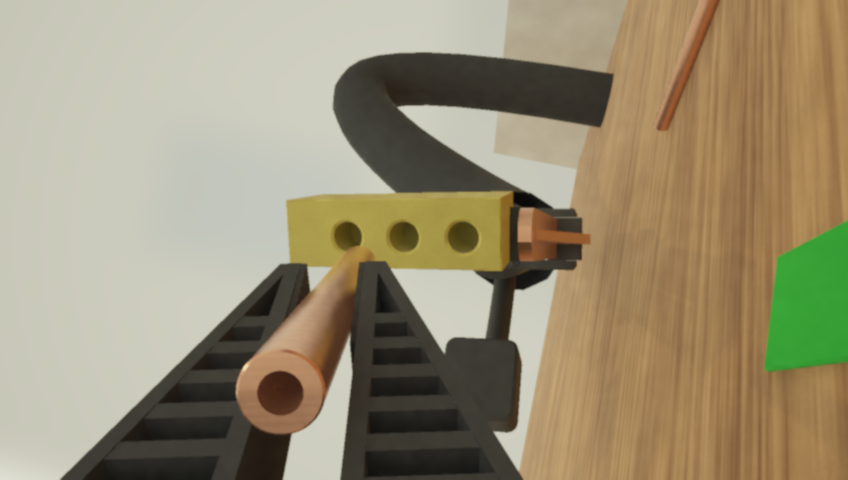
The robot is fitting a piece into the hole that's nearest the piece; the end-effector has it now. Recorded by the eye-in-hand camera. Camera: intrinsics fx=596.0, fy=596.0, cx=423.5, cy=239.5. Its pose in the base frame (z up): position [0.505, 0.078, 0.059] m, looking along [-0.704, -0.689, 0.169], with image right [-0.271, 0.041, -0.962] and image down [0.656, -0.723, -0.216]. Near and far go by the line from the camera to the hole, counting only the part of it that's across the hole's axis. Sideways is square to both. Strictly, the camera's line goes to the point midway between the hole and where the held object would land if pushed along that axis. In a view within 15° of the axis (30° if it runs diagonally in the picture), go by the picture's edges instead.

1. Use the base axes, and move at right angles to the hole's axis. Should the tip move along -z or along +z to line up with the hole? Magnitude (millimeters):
-z, 2.8 mm

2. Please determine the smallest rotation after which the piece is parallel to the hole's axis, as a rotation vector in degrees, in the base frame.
[9, -14, -6]

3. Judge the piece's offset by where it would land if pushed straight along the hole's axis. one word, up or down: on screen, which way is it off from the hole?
down

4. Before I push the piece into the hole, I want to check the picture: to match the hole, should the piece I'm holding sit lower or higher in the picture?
higher

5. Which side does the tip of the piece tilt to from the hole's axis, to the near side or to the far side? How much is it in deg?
Far side, 17°

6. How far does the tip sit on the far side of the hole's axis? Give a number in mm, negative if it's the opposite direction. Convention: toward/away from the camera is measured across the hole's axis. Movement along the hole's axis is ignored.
4.3

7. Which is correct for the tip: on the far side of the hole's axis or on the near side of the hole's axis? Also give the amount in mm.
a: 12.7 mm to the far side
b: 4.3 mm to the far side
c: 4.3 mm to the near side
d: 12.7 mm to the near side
b

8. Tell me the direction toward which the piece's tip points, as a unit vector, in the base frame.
[-0.76, -0.62, 0.22]

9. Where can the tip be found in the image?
(358, 263)

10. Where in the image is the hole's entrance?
(403, 237)

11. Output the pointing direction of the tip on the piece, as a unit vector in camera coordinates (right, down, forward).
[-0.03, -0.10, 0.99]

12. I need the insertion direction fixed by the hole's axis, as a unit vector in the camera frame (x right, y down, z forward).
[0.27, -0.14, 0.95]

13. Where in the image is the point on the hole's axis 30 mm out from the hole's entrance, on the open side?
(362, 255)

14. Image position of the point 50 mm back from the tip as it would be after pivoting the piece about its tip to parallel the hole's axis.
(240, 319)

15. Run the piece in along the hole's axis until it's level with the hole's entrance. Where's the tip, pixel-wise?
(391, 247)
